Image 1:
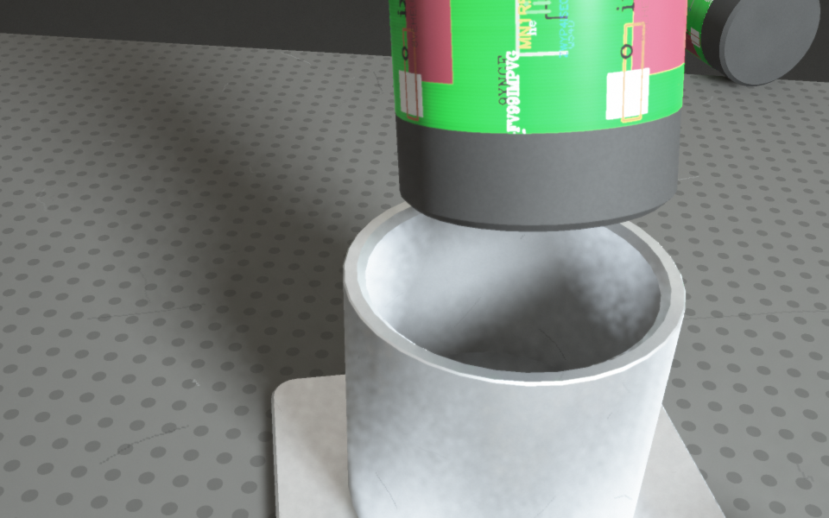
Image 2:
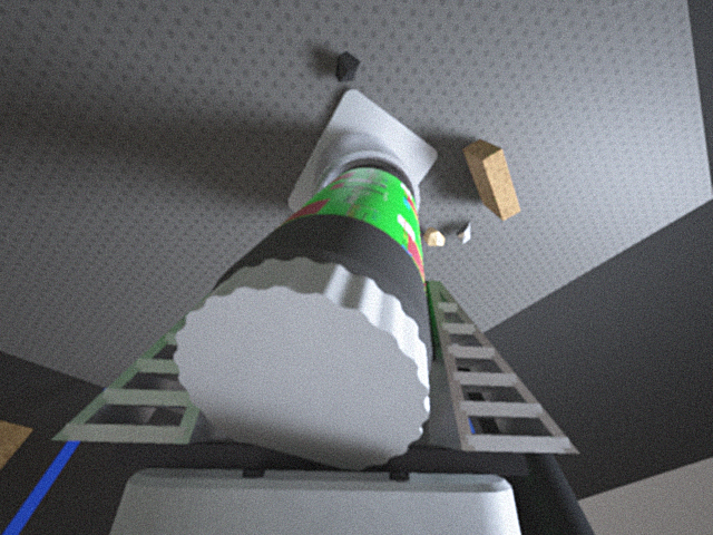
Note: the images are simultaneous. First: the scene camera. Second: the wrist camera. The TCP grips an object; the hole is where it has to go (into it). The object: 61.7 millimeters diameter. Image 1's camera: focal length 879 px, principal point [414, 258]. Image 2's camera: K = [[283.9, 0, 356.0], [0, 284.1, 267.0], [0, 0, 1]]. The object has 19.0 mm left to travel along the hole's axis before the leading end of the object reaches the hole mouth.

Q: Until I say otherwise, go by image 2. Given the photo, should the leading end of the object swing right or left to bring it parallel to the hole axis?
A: Left

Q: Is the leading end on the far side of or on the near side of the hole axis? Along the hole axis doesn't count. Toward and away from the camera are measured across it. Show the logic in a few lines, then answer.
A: Image 2: leading end at [369, 211], hole at [366, 207]
Image 1: leading end at [535, 192], hole at [512, 268]
Let g be the gap along the axis, d the offset away from image 2's camera, and s the offset to the right in image 2
s ≈ 1.7 mm
In image 2 it looks 3.2 mm out along the axis: 0.4 g + 0.92 d - 0.01 s = 3.2
In image 1 it looks 17.8 mm out along the axis: 0.82 g - 0.52 d - 0.22 s = 17.8
Solving: g = 19.1 mm, d = -4.8 mm
Final answer: Near side

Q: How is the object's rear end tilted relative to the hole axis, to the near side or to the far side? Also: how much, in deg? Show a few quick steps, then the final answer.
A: Leading end at [369, 211]
50 mm back along its center line: [358, 239]
If it were straight, that would be at [381, 249]
The difference has a component of 14.7 px to the near side
At about 1.64 px/mm, that's 14.7 / 1.64 = 9.0 mm
Its rear end leans asin(9.0 / 50) = 10° that way, so its leading end points to the far side
Final answer: Near side, 10°
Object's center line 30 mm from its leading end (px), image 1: [535, 58]
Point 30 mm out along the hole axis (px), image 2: [371, 225]
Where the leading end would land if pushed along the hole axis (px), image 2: [366, 200]
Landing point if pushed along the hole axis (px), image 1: [527, 261]

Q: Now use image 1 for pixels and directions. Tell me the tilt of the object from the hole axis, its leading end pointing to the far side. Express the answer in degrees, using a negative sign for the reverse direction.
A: -14

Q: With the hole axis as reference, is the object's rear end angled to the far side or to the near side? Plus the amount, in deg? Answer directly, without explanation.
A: Far side, 14°

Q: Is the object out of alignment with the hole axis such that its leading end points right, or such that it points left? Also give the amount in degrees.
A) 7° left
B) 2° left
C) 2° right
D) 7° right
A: D
